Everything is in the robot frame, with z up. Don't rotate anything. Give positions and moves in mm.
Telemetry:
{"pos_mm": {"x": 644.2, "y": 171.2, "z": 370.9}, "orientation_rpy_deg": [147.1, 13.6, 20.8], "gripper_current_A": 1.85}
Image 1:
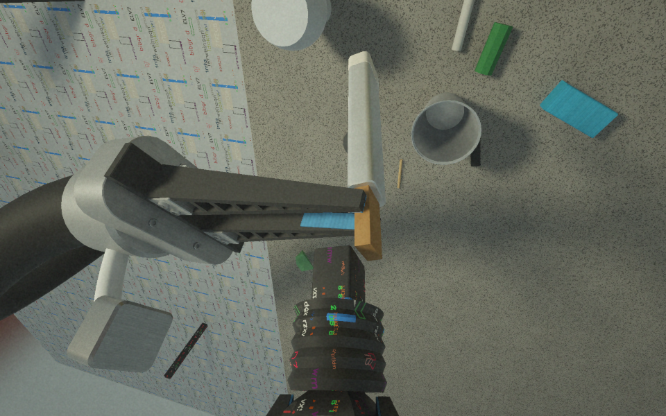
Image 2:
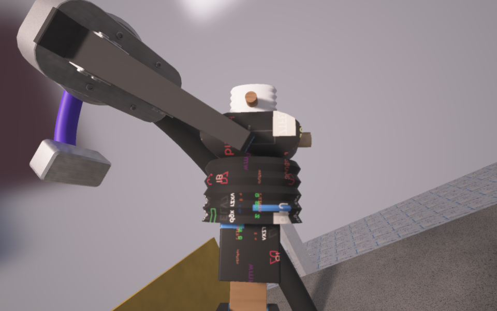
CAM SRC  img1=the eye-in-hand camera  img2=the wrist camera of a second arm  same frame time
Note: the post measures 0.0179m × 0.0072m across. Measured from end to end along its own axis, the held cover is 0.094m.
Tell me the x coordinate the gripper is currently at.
644.2
